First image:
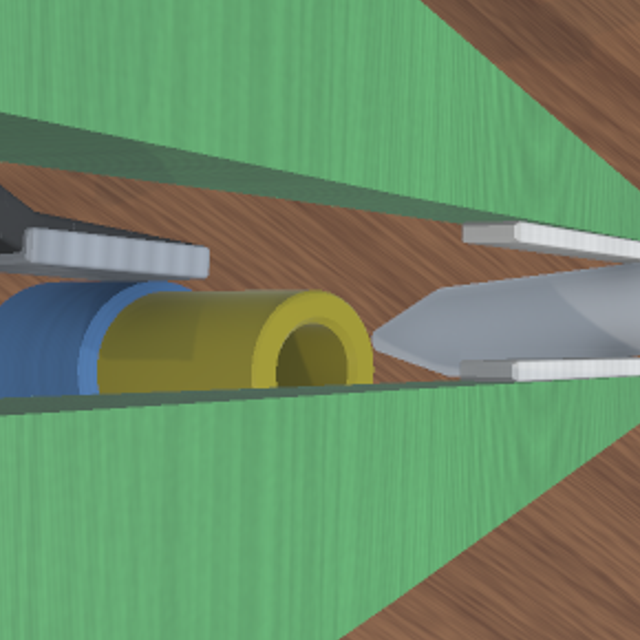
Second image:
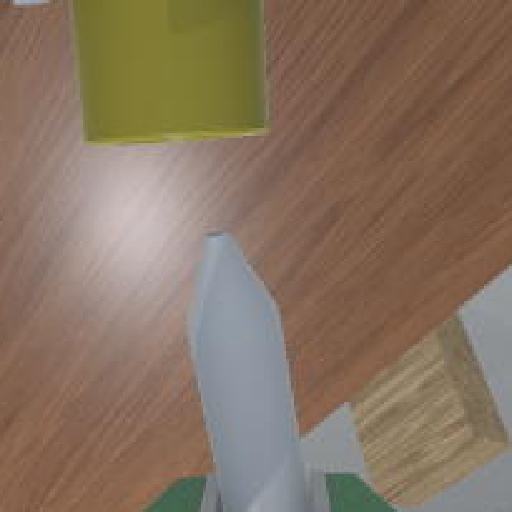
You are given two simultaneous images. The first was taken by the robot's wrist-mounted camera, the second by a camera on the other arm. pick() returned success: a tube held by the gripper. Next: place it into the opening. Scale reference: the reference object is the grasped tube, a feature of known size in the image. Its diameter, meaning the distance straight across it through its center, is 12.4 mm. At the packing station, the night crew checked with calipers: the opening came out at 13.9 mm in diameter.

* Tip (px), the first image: (379, 340)
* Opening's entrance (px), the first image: (318, 371)
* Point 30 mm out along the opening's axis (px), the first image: (498, 374)
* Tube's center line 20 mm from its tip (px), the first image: (506, 325)
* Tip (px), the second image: (216, 233)
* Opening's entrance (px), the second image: (176, 139)
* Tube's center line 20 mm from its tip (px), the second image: (243, 379)
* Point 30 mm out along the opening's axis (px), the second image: (193, 366)
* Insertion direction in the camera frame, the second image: [-0.07, -0.96, -0.27]
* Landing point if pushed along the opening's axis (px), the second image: (210, 136)
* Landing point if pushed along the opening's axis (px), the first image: (308, 339)

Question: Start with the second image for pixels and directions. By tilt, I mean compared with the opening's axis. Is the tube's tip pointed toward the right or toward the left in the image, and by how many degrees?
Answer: Toward the left, 7°

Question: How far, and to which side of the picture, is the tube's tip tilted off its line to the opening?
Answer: 7° to the left

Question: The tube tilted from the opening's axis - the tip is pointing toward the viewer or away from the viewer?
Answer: Toward

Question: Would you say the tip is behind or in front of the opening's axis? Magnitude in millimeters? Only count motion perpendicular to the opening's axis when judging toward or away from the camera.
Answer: In front, 2.4 mm

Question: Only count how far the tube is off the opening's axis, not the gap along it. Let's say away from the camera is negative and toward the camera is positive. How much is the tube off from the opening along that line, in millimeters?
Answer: +2.4 mm

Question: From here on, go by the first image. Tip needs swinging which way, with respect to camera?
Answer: Away from the camera.

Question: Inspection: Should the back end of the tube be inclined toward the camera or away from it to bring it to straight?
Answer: The back end should be inclined 3° toward the camera.
